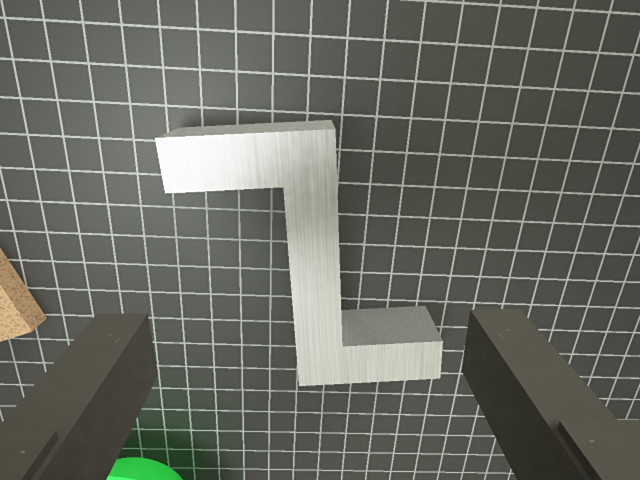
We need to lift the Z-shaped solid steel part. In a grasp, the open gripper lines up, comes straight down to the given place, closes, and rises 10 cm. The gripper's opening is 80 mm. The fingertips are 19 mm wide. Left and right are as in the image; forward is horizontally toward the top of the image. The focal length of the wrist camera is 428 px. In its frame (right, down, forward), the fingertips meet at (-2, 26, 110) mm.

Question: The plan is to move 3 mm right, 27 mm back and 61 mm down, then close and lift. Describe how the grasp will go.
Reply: The fingers miss it, and close on air.
